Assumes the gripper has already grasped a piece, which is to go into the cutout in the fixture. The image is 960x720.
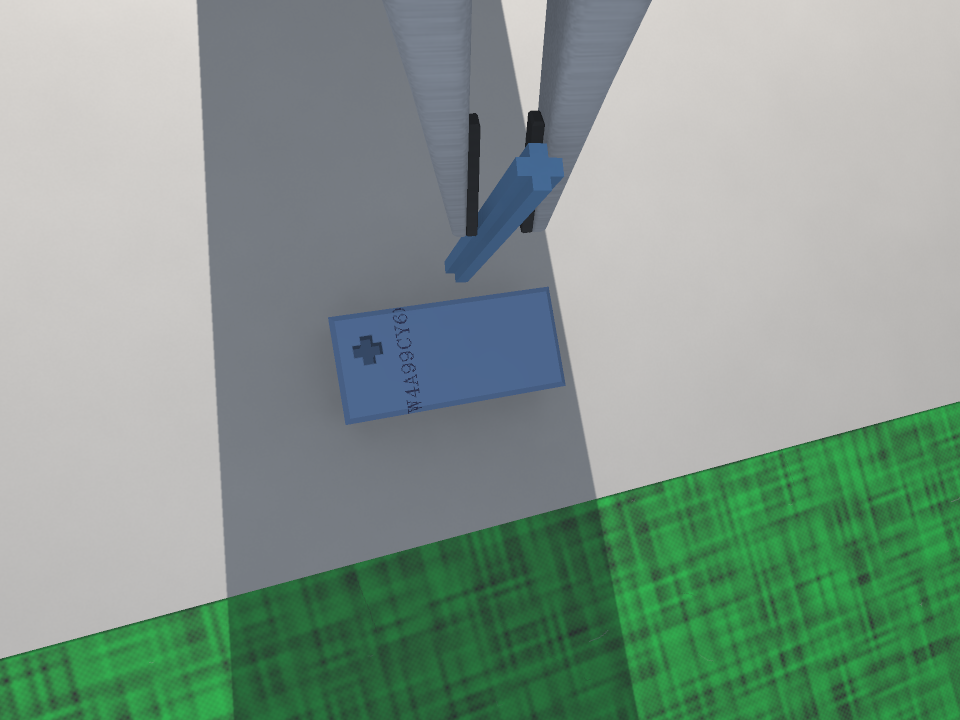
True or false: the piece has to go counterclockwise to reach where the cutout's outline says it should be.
True.

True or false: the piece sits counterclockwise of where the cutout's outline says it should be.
False.

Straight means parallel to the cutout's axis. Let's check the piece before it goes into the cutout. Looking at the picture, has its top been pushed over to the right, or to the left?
Right

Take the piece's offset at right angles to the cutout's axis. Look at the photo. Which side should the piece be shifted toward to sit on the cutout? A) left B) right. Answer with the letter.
A

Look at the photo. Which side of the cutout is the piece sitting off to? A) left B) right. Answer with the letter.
B

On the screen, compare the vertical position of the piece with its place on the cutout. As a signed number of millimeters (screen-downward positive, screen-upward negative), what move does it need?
+19.7 mm

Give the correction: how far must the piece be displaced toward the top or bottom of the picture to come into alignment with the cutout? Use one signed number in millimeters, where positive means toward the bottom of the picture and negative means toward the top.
+19.7 mm

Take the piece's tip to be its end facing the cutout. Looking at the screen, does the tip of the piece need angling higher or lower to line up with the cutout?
Higher
